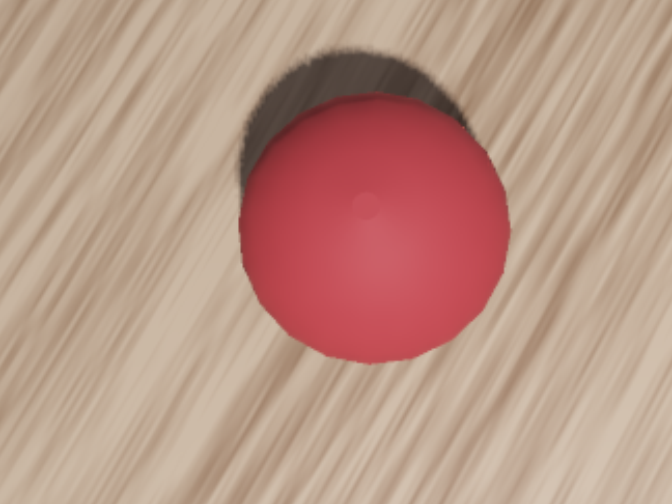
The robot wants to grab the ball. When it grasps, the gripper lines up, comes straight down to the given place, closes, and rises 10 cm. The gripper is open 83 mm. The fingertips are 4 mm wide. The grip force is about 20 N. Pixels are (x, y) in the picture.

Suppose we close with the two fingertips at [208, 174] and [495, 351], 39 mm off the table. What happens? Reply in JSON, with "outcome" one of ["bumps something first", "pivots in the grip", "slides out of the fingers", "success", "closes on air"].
{"outcome": "success"}
